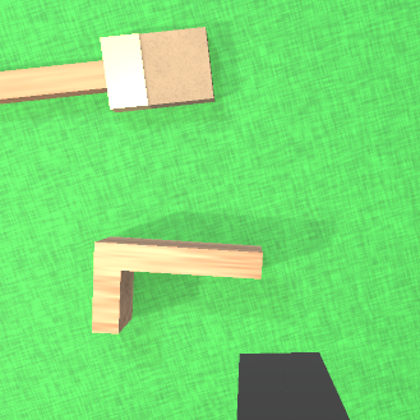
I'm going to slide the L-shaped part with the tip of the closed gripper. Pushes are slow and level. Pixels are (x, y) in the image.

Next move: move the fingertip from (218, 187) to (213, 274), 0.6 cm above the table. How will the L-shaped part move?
It slides, and turns clockwise by about 25° (seen from above).
